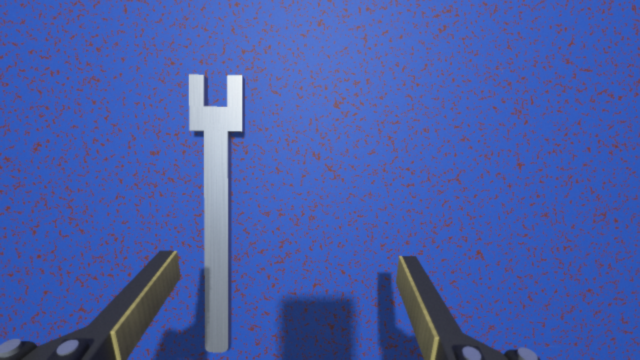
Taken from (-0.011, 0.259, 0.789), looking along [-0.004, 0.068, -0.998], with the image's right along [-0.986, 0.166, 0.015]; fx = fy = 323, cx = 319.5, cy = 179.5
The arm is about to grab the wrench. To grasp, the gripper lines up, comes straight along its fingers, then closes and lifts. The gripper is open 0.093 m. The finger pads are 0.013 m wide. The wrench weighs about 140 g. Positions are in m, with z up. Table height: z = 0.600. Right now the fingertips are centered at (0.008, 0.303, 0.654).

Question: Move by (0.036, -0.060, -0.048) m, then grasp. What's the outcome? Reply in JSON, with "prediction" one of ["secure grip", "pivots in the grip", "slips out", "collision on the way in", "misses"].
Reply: {"prediction": "secure grip"}
